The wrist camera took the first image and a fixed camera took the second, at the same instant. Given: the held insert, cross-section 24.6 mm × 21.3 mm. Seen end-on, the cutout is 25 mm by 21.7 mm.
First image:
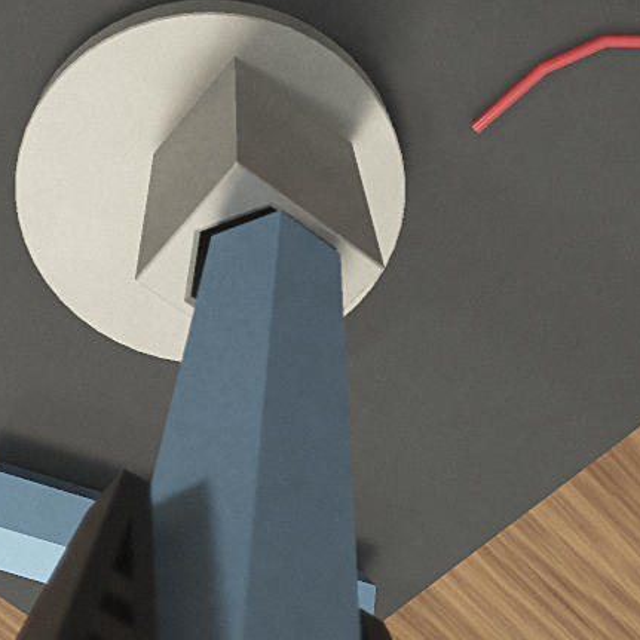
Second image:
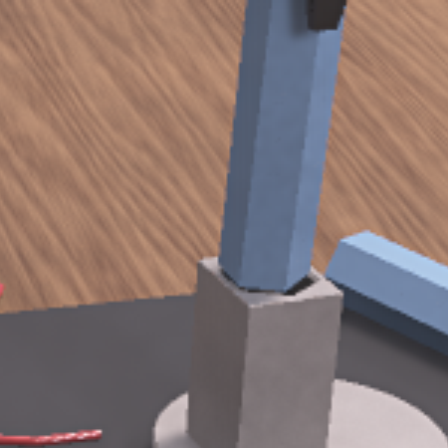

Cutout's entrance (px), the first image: (259, 275)
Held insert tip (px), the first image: (271, 279)
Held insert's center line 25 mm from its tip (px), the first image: (264, 350)
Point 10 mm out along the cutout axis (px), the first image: (261, 307)
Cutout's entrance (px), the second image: (270, 275)
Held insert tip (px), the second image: (263, 268)
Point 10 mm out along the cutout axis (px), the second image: (273, 240)
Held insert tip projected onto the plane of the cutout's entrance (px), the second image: (263, 274)
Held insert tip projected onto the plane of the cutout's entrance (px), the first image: (270, 273)
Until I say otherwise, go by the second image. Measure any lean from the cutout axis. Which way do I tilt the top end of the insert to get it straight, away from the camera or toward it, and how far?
Away from the camera, 8 degrees
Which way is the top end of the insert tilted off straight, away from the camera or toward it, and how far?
Toward the camera, 8 degrees
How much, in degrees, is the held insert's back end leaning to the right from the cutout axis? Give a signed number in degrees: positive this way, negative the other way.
2
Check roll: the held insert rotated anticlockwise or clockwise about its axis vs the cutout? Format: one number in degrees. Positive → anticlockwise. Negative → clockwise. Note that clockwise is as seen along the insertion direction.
2
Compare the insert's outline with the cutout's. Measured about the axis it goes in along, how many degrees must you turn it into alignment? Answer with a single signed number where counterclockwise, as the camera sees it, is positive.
-2 degrees
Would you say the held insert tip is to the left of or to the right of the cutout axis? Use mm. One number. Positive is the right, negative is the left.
-2
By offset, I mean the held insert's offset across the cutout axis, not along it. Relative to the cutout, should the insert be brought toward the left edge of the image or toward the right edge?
It should be brought toward the right edge.
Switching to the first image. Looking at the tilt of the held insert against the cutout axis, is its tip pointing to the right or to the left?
Right
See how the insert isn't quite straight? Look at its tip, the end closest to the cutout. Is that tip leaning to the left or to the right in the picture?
Right
